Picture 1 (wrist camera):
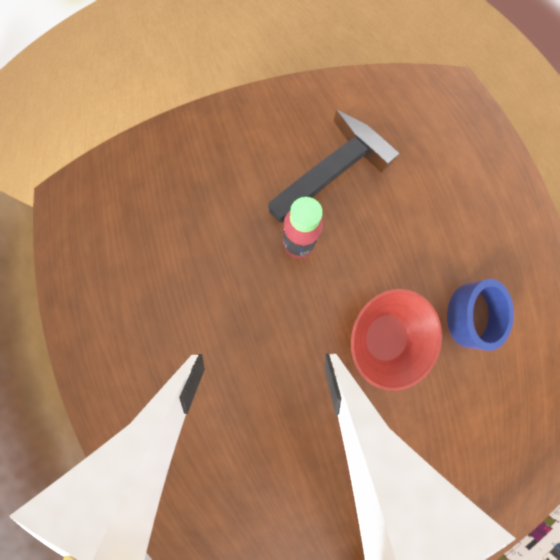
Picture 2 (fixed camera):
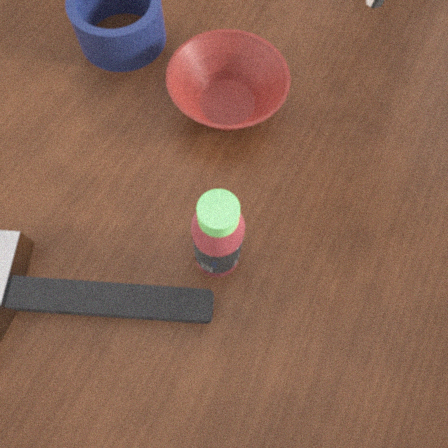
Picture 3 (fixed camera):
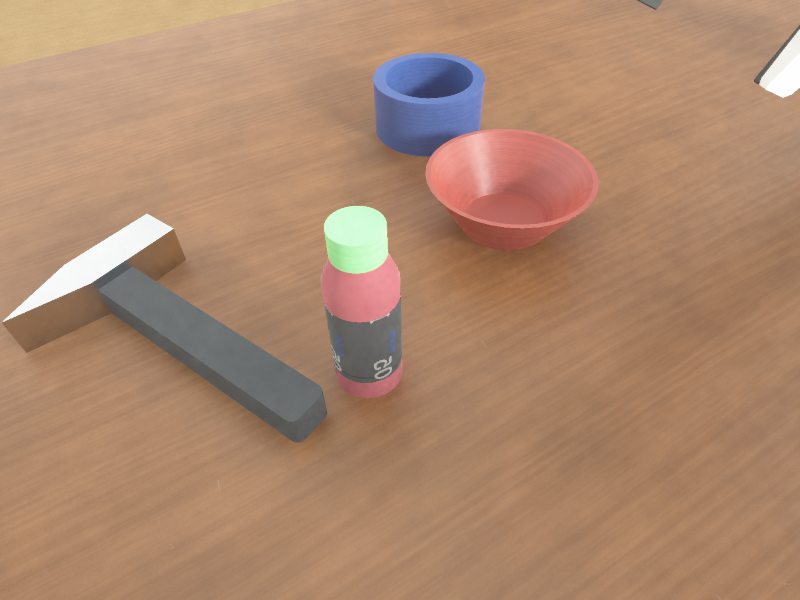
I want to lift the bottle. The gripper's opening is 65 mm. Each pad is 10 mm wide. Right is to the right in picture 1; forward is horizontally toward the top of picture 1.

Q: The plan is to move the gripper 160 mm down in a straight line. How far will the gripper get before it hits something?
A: All the way
